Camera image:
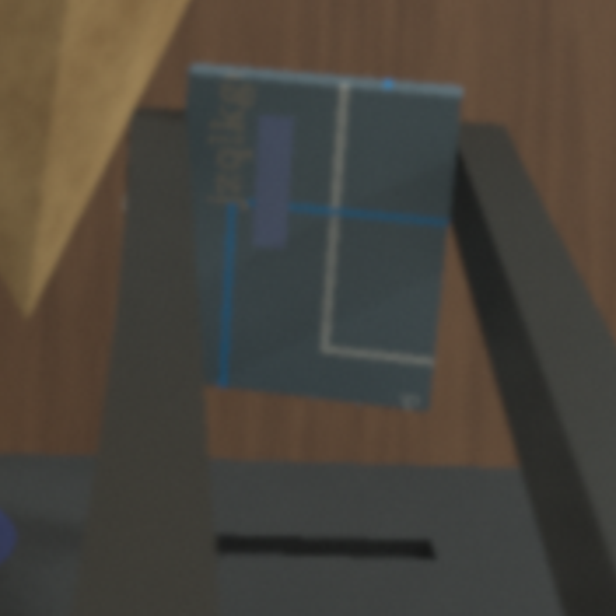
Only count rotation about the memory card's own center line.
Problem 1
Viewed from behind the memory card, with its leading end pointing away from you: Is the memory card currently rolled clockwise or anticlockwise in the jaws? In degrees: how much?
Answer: Clockwise, 10.8 degrees
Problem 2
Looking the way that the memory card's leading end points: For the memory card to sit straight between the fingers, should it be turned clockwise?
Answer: No
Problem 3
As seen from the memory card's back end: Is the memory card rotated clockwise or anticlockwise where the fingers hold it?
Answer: Clockwise
